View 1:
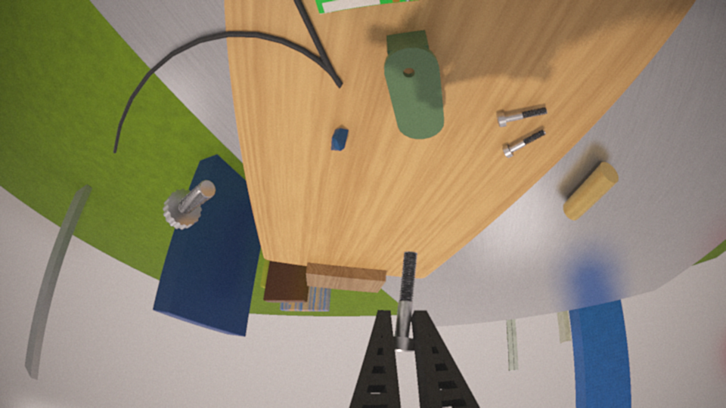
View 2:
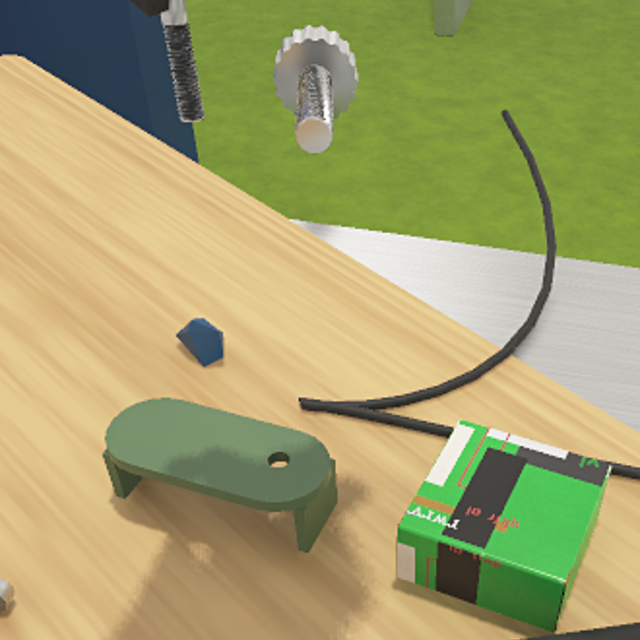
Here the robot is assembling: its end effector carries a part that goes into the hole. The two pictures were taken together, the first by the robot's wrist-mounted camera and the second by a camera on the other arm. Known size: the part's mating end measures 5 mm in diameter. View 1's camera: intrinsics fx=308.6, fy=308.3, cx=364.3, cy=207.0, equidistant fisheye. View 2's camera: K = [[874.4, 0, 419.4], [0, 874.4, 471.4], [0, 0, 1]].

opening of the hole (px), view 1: (409, 72)
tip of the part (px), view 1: (410, 252)
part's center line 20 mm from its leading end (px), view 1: (404, 310)
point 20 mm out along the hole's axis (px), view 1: (411, 98)
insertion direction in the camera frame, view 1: [0.05, -0.86, 0.51]
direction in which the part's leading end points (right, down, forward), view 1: [0.14, -0.91, 0.40]
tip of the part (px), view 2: (192, 118)
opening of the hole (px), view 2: (278, 459)
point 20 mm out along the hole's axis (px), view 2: (271, 402)
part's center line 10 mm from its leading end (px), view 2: (182, 64)
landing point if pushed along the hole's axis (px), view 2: (245, 437)
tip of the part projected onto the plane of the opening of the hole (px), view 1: (404, 92)
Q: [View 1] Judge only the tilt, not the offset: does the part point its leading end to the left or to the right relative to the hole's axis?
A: right
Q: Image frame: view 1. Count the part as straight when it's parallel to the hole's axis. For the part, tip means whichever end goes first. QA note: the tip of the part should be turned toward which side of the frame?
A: Left
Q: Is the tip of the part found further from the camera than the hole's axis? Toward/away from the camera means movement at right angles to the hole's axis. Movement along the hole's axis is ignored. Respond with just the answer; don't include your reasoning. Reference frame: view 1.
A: yes
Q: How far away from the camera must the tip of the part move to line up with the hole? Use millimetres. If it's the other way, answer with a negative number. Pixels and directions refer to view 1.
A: -12.2
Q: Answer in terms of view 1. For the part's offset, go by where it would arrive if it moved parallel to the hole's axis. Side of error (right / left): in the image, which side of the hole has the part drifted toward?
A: Left
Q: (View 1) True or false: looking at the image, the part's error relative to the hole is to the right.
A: False
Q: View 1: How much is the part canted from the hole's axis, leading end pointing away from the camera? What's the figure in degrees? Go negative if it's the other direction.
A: -6
